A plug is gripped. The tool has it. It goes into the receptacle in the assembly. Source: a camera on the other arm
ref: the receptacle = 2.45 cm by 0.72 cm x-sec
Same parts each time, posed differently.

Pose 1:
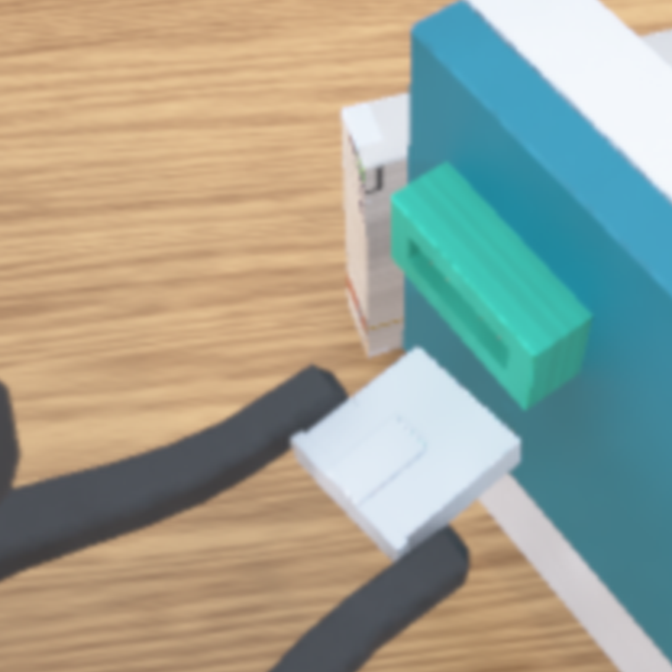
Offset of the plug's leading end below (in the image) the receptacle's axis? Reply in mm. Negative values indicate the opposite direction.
14
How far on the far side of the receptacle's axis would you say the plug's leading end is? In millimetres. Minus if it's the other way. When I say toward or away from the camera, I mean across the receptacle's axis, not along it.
11
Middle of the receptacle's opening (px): (456, 303)
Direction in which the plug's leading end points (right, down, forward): [0.73, -0.54, 0.41]
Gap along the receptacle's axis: 3 mm

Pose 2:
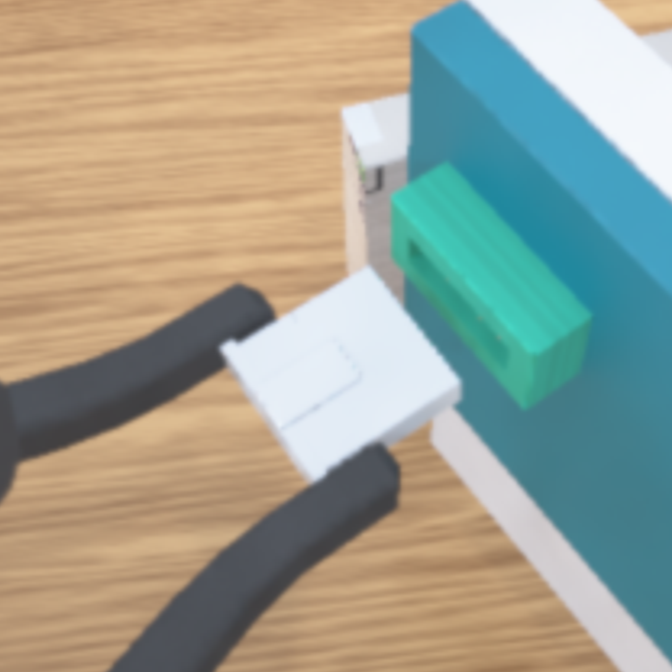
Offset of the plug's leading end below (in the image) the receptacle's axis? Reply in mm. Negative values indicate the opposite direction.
0
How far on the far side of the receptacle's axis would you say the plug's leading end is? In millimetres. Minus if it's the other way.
0
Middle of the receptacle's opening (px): (456, 303)
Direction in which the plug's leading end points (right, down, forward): [0.80, -0.49, 0.34]
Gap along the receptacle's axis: 8 mm

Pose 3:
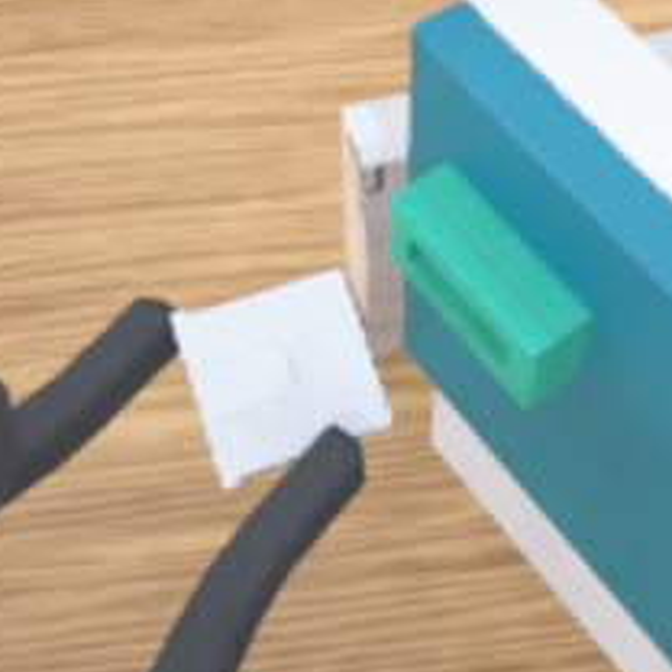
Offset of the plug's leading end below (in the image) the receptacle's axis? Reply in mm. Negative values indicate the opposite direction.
-2
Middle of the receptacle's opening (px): (456, 303)
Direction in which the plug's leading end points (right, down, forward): [0.92, -0.28, 0.28]
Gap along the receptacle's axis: 16 mm
